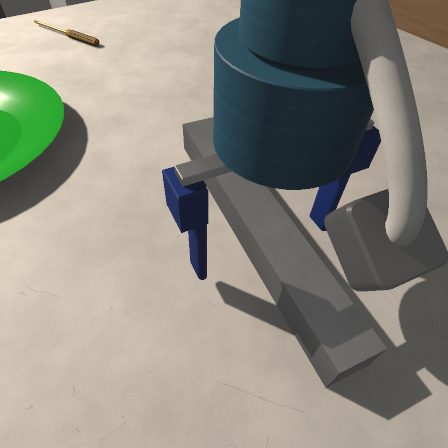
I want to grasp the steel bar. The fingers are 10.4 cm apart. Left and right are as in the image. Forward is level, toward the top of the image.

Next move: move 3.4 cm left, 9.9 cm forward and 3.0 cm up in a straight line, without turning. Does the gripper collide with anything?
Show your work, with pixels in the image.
Path of the gripper's tip: (261, 245) to (221, 138)
Height above the table: 1.7 cm to 4.7 cm
Nothing is in the way.
Answer: No.
